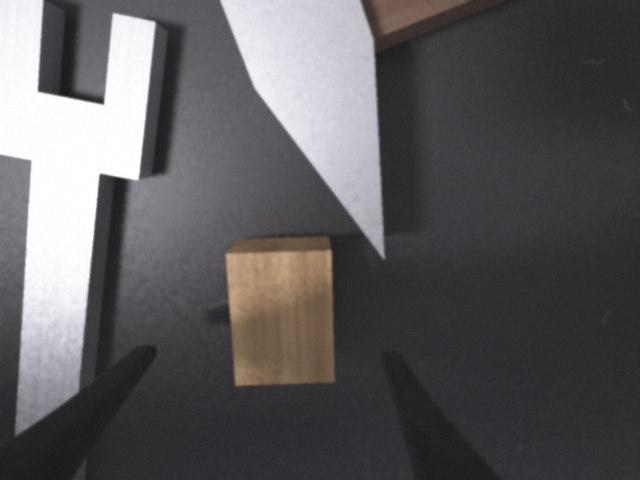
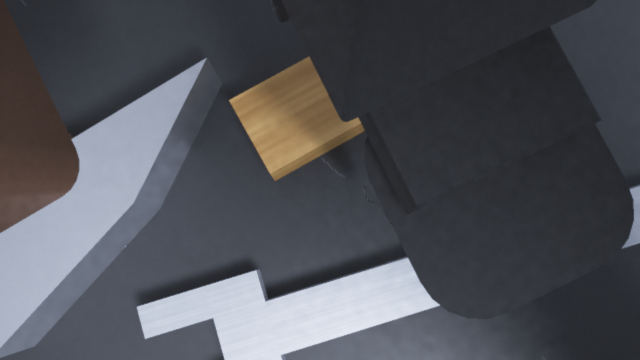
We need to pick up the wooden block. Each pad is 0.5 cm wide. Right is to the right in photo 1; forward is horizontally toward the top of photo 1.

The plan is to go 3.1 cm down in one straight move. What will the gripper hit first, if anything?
The table
